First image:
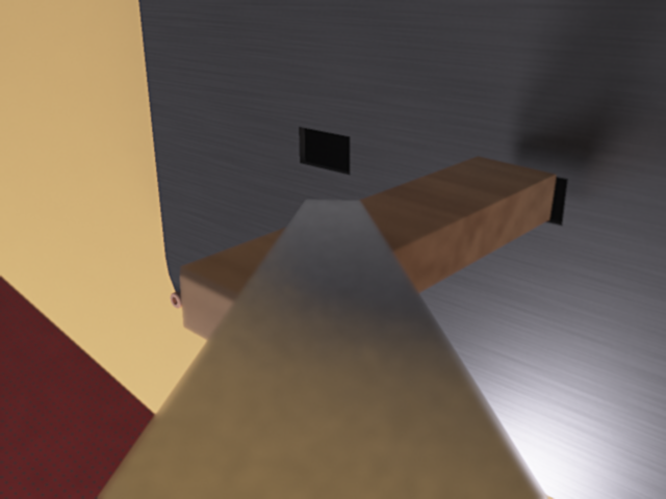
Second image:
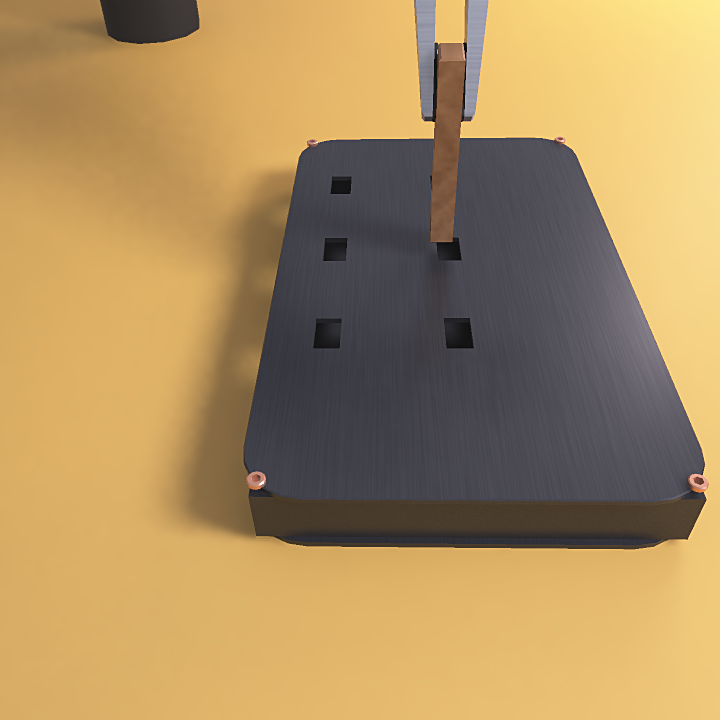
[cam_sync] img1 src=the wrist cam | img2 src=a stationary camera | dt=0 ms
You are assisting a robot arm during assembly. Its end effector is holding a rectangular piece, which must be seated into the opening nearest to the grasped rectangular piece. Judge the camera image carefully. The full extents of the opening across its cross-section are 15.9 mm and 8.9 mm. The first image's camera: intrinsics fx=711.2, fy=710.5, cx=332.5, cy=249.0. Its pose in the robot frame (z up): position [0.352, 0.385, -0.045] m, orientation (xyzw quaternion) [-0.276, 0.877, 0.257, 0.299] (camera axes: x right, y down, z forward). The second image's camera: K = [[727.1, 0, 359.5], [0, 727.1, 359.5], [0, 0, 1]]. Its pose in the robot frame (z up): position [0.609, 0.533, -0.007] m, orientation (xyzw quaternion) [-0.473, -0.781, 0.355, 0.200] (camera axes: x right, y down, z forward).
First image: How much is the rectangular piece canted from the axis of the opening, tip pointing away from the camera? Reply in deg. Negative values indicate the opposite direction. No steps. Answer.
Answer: 0.0
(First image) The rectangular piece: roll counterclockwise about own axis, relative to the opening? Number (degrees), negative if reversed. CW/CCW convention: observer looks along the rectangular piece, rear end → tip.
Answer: -2.1
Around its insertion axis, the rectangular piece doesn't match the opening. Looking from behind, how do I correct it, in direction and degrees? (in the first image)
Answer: Counter-clockwise by 2.1°
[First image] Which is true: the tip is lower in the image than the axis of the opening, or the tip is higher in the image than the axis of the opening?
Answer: Higher
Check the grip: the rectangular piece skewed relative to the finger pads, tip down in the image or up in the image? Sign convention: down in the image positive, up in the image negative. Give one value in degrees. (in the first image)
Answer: 0.0
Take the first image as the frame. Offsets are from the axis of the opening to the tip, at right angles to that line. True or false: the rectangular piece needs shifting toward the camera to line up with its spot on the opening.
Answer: False
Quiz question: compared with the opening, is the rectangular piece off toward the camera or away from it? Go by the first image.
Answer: Toward it
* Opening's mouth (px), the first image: (524, 194)
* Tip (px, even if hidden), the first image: (514, 186)
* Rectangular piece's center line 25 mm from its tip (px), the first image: (435, 222)
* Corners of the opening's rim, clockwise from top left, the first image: (489, 163), (568, 178), (562, 226), (485, 207)
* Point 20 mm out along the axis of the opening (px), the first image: (467, 221)
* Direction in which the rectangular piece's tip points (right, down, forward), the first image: [0.67, -0.29, 0.69]
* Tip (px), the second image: (440, 232)
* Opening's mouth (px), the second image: (448, 248)
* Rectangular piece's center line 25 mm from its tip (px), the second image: (444, 172)
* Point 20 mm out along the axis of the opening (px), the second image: (451, 202)
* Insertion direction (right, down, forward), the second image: [0.02, 0.74, 0.67]
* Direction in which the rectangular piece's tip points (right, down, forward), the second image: [0.02, 0.74, 0.67]
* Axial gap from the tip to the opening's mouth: 6.5 mm
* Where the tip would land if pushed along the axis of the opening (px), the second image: (439, 247)
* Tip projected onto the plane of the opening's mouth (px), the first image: (532, 178)
